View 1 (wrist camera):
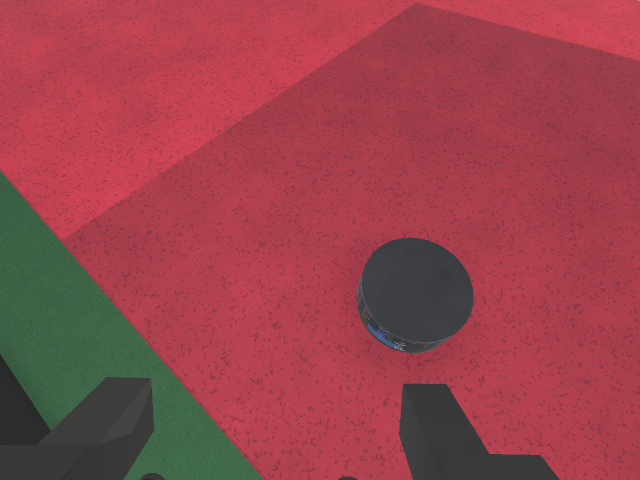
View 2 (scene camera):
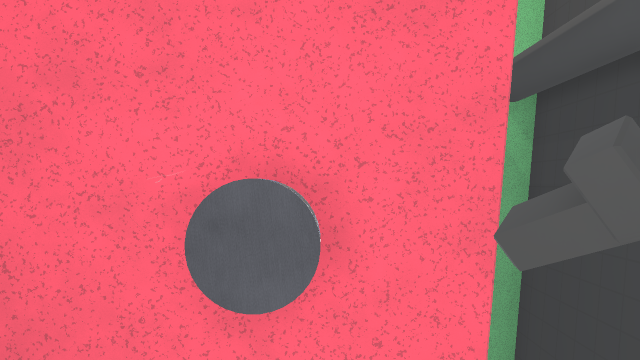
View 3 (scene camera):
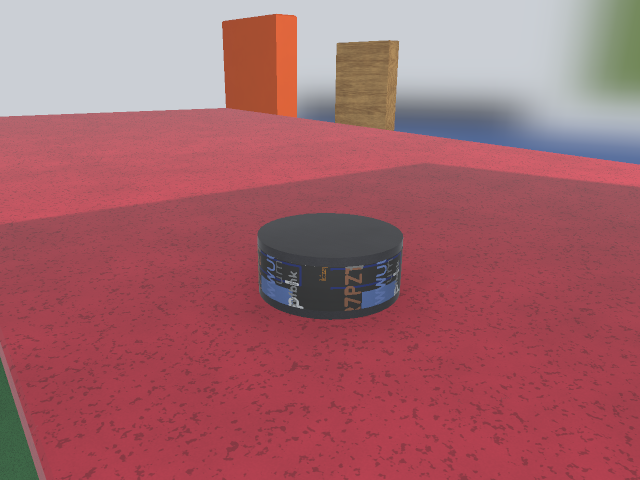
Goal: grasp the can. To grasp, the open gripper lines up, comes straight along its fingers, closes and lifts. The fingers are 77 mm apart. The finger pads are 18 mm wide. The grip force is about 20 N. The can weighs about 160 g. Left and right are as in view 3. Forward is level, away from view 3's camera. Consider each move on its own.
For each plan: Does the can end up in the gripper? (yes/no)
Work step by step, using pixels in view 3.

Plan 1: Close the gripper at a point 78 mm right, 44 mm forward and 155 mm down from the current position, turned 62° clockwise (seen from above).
Open fingertips: (264, 268) and (297, 326)
Their height above the table: 11 mm
Way in: a finger hits the can at (259, 242).
Answer: no

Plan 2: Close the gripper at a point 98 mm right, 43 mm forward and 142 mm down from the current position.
Open fingertips: (247, 266) and (390, 278)
Their height above the table: 24 mm
Way in: clear.
The fingers overlap it by 13 mm from their tips.
They meet a corner or a slope.
That's too steep for friction to hold.
Answer: no
